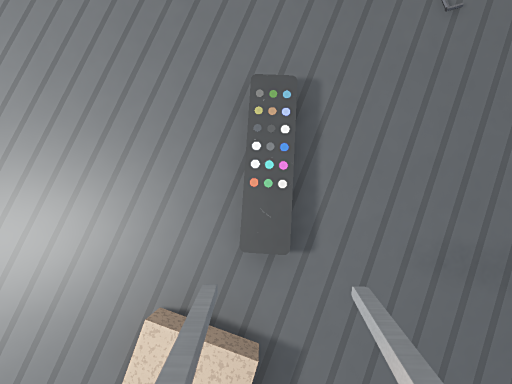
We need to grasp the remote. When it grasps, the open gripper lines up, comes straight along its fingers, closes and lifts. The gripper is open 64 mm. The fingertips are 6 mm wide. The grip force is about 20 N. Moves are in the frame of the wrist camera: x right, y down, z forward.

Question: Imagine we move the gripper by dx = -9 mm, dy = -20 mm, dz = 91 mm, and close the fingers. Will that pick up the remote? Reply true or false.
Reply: true

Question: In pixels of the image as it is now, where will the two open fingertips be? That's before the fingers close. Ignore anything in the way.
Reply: [223, 222] and [297, 222]

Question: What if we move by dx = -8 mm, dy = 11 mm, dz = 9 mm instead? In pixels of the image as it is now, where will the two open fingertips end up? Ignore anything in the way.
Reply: [204, 302] and [328, 304]

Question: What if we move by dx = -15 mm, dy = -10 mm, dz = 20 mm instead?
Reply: [196, 256] and [310, 257]

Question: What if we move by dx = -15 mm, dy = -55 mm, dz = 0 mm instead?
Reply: [186, 175] and [319, 175]

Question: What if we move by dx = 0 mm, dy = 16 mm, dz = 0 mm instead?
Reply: [217, 321] and [351, 324]

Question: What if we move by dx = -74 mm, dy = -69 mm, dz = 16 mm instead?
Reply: [89, 151] and [204, 151]

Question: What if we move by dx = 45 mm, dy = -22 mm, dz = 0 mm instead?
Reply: [311, 243] and [447, 244]

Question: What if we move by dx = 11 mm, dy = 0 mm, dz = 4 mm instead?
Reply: [240, 285] and [370, 287]

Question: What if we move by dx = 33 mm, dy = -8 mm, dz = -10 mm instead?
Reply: [290, 278] and [439, 280]
